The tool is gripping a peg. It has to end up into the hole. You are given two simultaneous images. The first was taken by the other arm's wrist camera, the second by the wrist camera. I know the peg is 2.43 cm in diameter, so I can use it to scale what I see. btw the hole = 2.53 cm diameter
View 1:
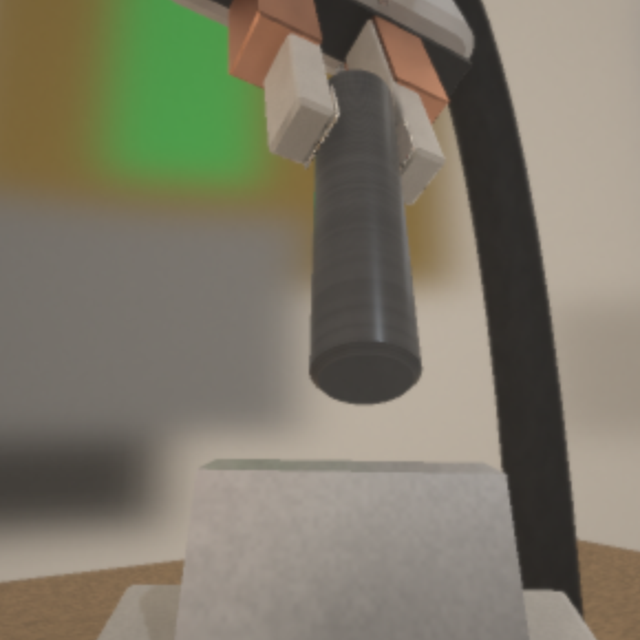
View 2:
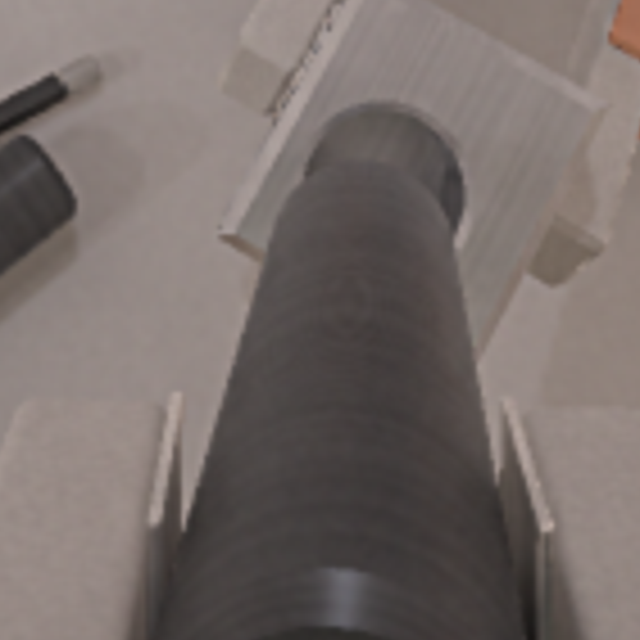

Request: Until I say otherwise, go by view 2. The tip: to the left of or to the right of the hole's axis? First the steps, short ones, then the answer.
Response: Tip at (362, 248), hole at (383, 194)
Gap along the axis ≈ 27.1 mm
Pushed straight in, it lands at (356, 215)
Its miss has a component of 28.0 px to the left
Scale that way ≈ 6.5 px/mm
Offset = 28.0 / 6.5 = 4.3 mm
Final answer: Left

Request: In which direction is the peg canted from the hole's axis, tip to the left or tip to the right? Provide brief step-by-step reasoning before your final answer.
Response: Tip at (362, 248)
50 mm back along its center line: (353, 405)
If it were straight, that would be at (381, 346)
The difference has a component of 27.7 px to the left
At about 10.47 px/mm, that's 27.7 / 10.47 = 2.6 mm
Its tail end leans asin(2.6 / 50) = 3° that way, so its tip points to the right
Final answer: Right

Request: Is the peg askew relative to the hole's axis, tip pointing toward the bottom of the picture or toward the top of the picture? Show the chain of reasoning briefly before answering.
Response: Tip at (362, 248)
50 mm back along its center line: (353, 405)
If it were straight, that would be at (381, 346)
The difference has a component of 60.5 px toward the bottom of the picture
At about 11.15 px/mm, that's 60.5 / 11.15 = 5.4 mm
Its tail end leans asin(5.4 / 50) = 6° that way, so its tip points toward the top of the picture
Final answer: Up

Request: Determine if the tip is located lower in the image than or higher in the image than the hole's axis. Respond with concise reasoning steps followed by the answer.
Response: Tip at (362, 248), hole at (383, 194)
Gap along the axis ≈ 27.1 mm
Pushed straight in, it lands at (356, 215)
Its miss has a component of 21.1 px toward the bottom of the picture
Scale that way ≈ 6.76 px/mm
Offset = 21.1 / 6.76 = 3.1 mm
Final answer: Lower

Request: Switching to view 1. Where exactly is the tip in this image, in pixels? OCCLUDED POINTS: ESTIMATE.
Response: (365, 381)

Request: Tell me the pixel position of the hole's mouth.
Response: (358, 507)

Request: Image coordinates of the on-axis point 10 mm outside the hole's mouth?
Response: (357, 453)

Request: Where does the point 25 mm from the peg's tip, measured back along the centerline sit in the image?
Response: (362, 290)

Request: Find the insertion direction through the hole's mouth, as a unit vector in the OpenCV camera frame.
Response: [-0.01, 0.83, -0.56]

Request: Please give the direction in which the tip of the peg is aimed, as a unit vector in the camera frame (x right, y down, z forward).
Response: [0.00, 0.75, -0.66]

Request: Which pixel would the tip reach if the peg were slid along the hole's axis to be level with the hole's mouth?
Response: (368, 514)
